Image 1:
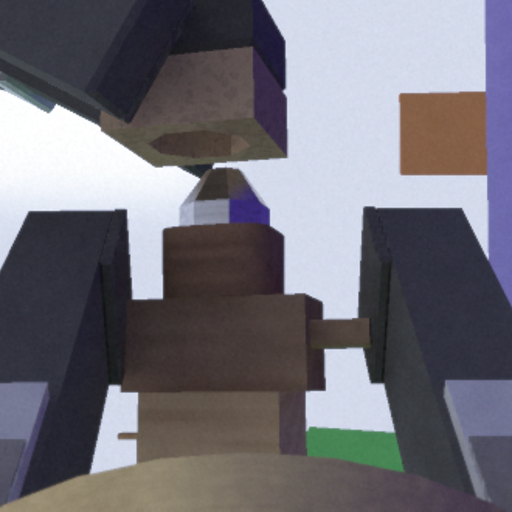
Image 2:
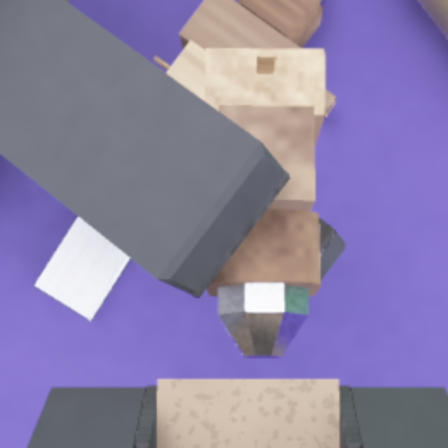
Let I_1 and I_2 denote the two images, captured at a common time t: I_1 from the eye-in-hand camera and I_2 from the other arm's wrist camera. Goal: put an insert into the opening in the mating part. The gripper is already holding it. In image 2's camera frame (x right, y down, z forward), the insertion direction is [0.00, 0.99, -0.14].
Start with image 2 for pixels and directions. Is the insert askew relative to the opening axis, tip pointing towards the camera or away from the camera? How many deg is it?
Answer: 0°

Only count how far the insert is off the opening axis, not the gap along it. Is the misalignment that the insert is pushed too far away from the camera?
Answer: Yes

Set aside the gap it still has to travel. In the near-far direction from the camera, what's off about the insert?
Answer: It's too far from the camera.

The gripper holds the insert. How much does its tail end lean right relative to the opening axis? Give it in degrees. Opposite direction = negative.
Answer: 0
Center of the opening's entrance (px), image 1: (199,145)
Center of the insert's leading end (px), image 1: (224,171)
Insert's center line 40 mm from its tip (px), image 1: (224,421)
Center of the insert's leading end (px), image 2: (262,357)
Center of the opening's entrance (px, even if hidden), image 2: (248,383)
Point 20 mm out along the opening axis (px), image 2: (248,253)
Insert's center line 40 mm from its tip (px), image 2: (262,109)
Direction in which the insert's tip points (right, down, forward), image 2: [0.00, 0.99, -0.14]
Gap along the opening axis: 4.3 mm
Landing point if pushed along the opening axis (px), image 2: (262,384)
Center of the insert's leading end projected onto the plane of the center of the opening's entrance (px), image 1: (224,146)

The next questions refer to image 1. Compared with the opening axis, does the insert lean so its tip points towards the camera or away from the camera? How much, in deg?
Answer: 0°
